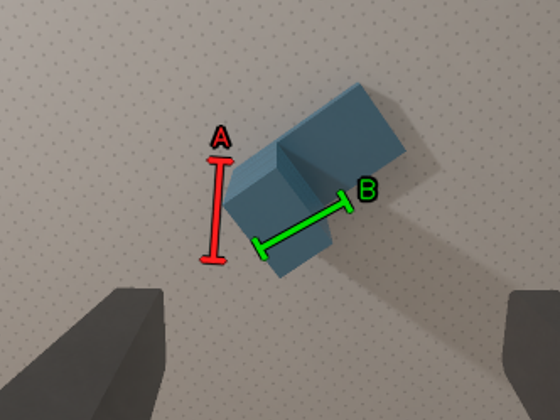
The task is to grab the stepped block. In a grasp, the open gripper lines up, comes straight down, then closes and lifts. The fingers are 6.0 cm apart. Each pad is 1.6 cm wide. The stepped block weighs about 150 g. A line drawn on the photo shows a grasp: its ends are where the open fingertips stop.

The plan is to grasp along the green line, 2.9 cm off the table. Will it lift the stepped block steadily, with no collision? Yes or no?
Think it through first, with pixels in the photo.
Open fingertips: [259, 248] and [345, 201]
Way in: clear.
The fingers overlap it by 4.2 cm from their tips.
Width at the pads: 3.5 cm
Once gripped, the pads press on it head-on.
Weight: about 150 g
Center of mass: [293, 188], 2.6 cm horizontally from the middle of where it's gripped
The pads can hold that.
Answer: Yes
